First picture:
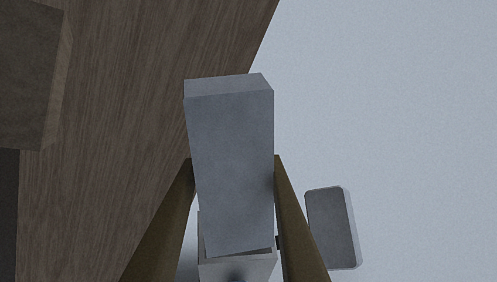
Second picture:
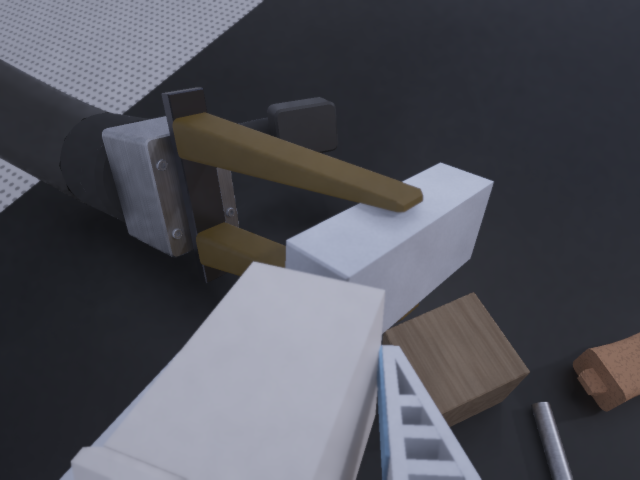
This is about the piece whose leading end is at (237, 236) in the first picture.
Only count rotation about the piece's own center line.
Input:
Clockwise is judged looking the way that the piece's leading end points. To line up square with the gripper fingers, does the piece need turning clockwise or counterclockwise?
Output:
Clockwise
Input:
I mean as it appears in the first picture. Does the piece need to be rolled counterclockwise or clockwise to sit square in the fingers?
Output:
Clockwise
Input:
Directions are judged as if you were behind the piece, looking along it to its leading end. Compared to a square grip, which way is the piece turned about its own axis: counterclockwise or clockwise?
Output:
Counterclockwise
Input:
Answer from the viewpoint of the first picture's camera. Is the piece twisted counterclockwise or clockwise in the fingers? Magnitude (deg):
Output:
Counterclockwise, 10°
